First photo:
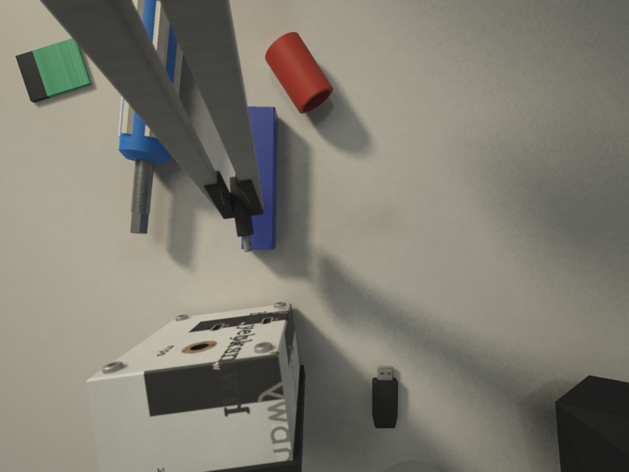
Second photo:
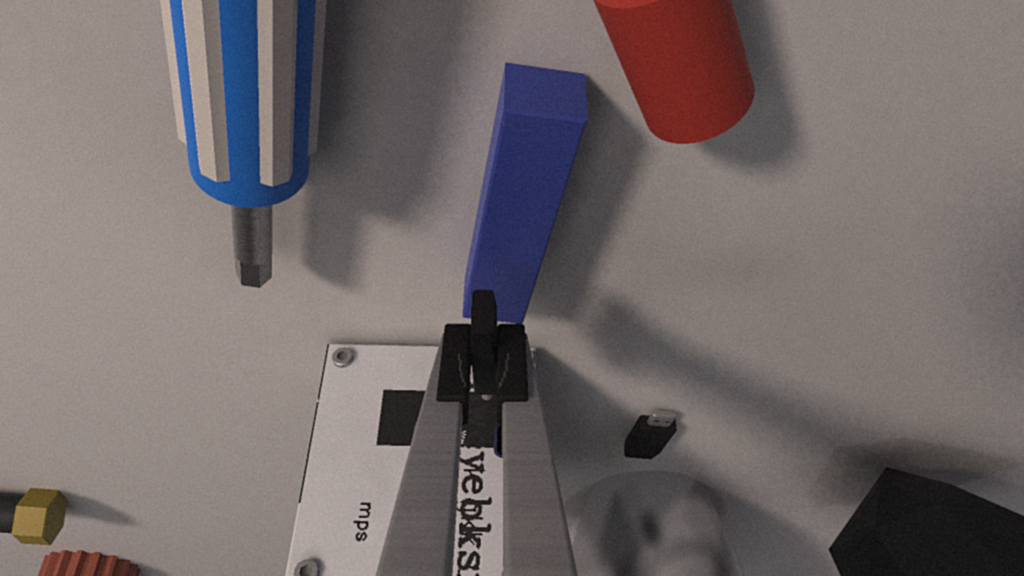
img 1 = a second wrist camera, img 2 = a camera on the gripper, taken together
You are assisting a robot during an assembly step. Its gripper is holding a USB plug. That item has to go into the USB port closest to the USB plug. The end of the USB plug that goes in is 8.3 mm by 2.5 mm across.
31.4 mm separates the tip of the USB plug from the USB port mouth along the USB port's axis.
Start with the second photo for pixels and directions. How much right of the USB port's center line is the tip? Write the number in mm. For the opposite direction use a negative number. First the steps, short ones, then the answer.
Tip at (487, 384), USB port at (502, 439)
Gap along the axis ≈ 31.4 mm
Pushed straight in, it lands at (488, 440)
Its miss has a component of 14.4 px left
Scale that way ≈ 3.67 px/mm
Offset = 14.4 / 3.67 = 3.9 mm
So: -3.9
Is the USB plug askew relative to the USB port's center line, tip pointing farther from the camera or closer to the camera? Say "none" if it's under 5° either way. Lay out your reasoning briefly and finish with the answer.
Tip at (487, 384)
30 mm back along its center line: (483, 316)
If it were straight, that would be at (485, 314)
The difference has a component of 1.8 px closer to the camera
At about 4.0 px/mm, that's 1.8 / 4.0 = 0.4 mm
Its back end leans asin(0.4 / 30) = 1° that way, so its tip points farther from the camera
So: none
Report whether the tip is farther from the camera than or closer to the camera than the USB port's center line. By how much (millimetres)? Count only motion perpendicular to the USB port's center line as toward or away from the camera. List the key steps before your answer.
The second photo: tip at (487, 384), USB port at (502, 439)
The first photo: tip at (248, 251), USB port at (267, 320)
Let g be the gap along the axis, d the offset away from the second photo's camera, and s the offset to the right in the second photo
s ≈ -3.9 mm
In the second photo it looks 12.8 mm out along the axis: 0.42 g + 0.91 d + 0.02 s = 12.8
In the first photo it looks 30.4 mm out along the axis: 0.97 g + 0.25 d - 0.03 s = 30.4
Solving: g = 31.3 mm, d = -0.3 mm
So: 0.3 mm closer
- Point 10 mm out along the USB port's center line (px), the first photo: (264, 298)
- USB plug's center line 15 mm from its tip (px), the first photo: (243, 217)
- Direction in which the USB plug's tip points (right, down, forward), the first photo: [0.14, 0.99, 0.05]
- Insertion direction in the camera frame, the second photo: [-0.02, 0.59, 0.81]
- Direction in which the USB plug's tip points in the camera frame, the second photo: [0.00, 0.57, 0.82]
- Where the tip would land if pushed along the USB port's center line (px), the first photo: (258, 322)
